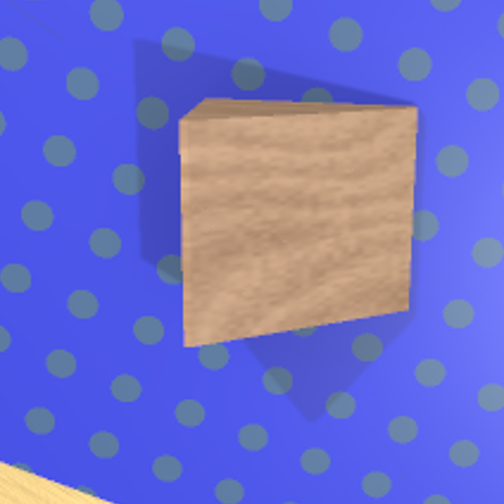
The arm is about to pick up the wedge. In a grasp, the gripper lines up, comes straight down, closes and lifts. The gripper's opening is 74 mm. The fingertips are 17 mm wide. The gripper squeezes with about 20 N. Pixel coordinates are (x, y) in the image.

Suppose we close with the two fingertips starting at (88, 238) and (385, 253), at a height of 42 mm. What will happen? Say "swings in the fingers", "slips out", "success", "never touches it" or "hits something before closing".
never touches it
